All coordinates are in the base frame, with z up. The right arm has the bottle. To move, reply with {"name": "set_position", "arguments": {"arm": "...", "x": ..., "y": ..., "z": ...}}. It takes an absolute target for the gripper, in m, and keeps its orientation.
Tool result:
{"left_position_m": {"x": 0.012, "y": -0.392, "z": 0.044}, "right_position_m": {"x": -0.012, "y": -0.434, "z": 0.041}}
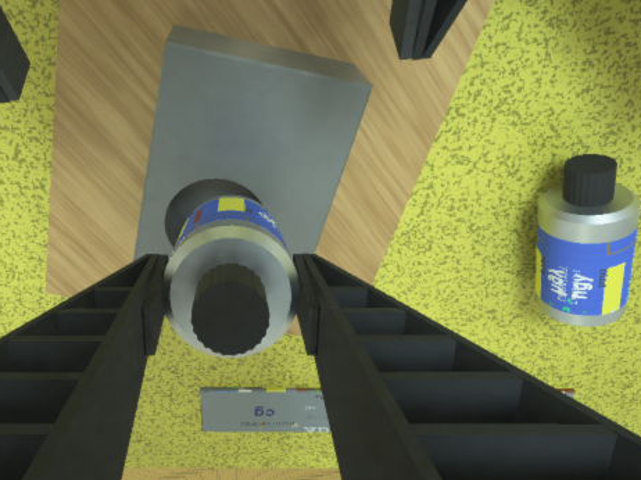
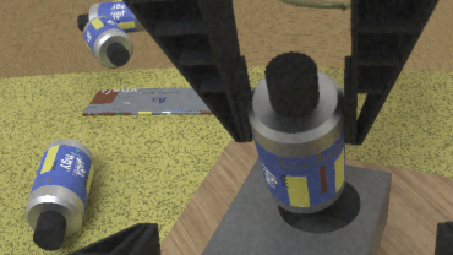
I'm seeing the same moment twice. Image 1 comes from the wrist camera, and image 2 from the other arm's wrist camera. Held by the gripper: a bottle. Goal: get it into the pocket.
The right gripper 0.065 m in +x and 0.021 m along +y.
{"name": "set_position", "arguments": {"arm": "right", "x": 0.053, "y": -0.413, "z": 0.041}}
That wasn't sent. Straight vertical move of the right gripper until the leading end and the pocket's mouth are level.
{"name": "set_position", "arguments": {"arm": "right", "x": -0.012, "y": -0.434, "z": 0.030}}
